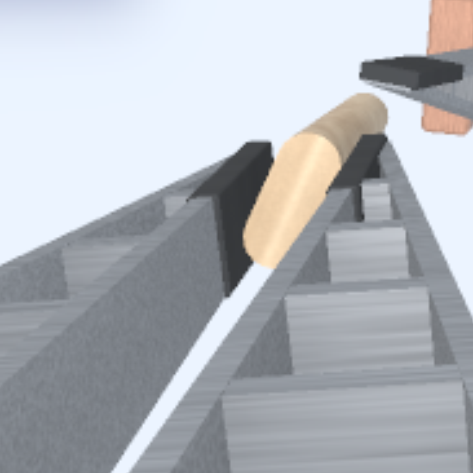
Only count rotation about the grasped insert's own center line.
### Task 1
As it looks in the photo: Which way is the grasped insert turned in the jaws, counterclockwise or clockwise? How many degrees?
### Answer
clockwise, 28°
